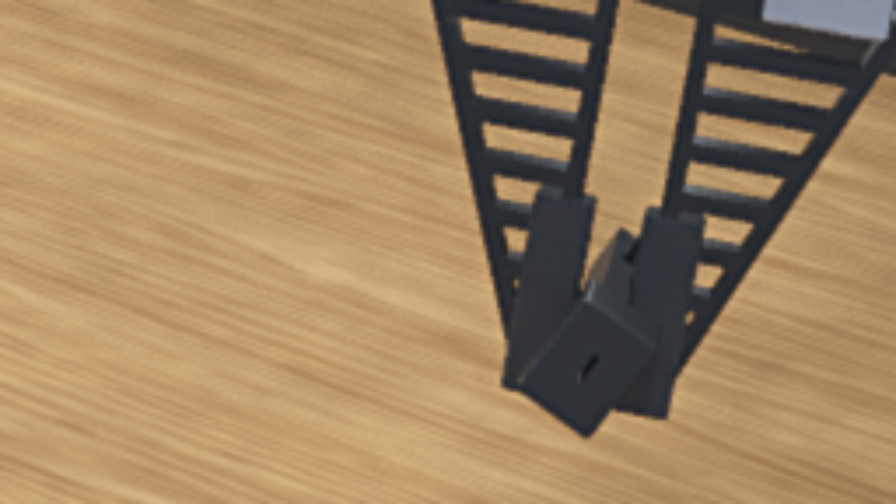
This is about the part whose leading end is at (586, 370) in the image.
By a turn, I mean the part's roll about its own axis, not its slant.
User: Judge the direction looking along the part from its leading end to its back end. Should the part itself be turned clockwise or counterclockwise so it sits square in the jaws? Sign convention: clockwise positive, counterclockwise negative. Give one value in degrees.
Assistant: -26

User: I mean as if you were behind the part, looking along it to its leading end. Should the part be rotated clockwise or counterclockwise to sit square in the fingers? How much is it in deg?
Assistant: Clockwise, 26 deg
